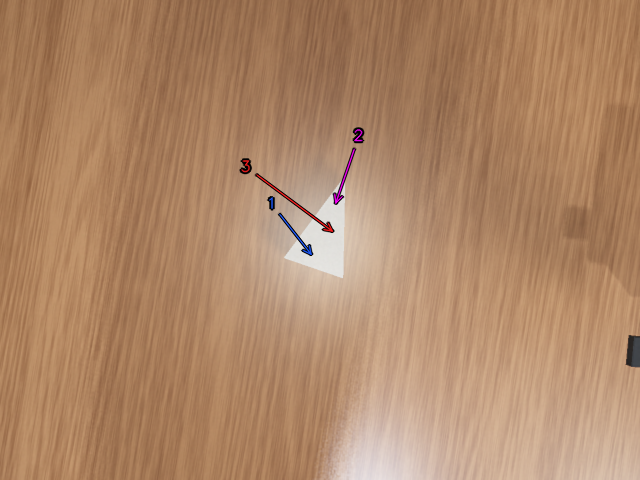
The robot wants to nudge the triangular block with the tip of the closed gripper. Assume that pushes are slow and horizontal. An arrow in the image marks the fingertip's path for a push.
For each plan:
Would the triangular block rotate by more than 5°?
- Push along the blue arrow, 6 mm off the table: Yes.
